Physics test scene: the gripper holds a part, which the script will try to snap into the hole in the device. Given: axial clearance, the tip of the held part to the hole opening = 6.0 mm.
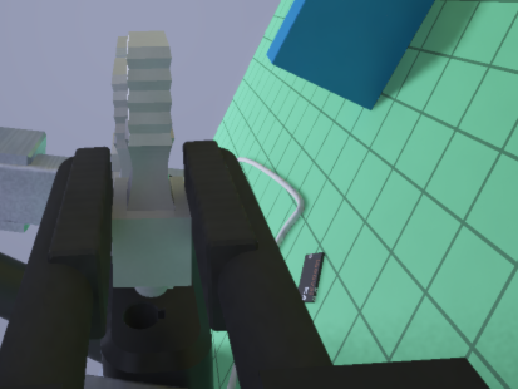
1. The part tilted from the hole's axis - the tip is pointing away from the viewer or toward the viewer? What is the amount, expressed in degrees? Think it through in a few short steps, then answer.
Tip at (151, 286)
50 mm back along its center line: (147, 43)
If it were straight, that would be at (136, 44)
The difference has a component of 1.2 px away from the viewer
At about 1.13 px/mm, that's 1.2 / 1.13 = 1.1 mm
Its rear end leans asin(1.1 / 50) = 1° that way, so its tip points toward the viewer
=> Toward, 1°
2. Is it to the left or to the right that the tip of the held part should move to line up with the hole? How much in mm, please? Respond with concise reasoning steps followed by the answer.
Tip at (151, 286), hole at (141, 314)
Gap along the axis ≈ 6.0 mm
Pushed straight in, it lands at (152, 313)
Its miss has a component of 12.0 px to the right
Scale that way ≈ 4.91 px/mm
Offset = 12.0 / 4.91 = 2.4 mm
=> Left, 2.4 mm
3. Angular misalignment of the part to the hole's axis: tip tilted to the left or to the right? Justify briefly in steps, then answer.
Tip at (151, 286)
50 mm back along its center line: (147, 43)
If it were straight, that would be at (136, 44)
The difference has a component of 11.8 px to the right
At about 5.34 px/mm, that's 11.8 / 5.34 = 2.2 mm
Its rear end leans asin(2.2 / 50) = 3° that way, so its tip points to the left
=> Left
